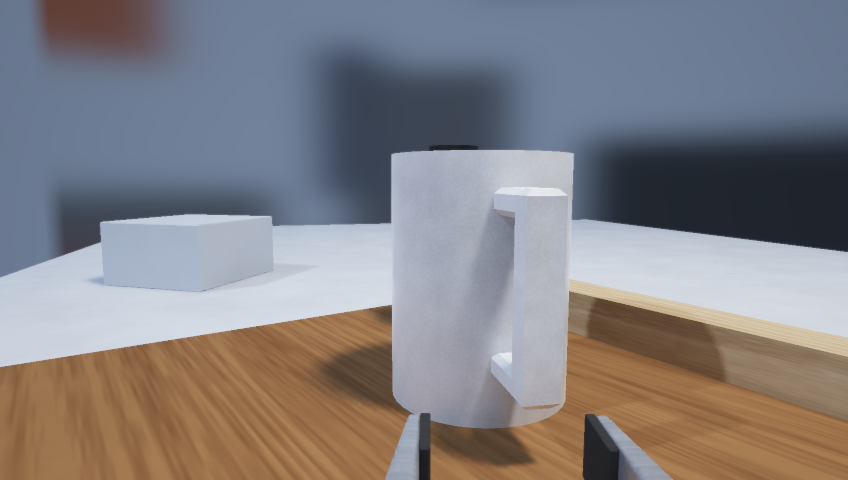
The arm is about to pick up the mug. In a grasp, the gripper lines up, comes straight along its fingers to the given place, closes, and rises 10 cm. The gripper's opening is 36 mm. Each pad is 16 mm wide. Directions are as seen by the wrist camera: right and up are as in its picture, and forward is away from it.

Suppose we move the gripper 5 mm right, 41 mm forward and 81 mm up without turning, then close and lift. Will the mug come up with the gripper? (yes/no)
no

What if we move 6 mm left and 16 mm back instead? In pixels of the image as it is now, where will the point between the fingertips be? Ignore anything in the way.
(489, 474)
